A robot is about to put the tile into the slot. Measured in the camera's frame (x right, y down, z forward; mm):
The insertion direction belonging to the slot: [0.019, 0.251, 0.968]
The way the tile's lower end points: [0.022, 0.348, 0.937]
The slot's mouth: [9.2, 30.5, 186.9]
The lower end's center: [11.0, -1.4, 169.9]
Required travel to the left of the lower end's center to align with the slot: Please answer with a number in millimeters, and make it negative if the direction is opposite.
+2
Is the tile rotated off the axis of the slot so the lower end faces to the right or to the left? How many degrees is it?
Right, 0.1°
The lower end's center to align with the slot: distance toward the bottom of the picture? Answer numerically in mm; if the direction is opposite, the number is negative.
+27
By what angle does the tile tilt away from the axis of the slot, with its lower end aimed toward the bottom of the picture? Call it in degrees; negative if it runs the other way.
+5.8
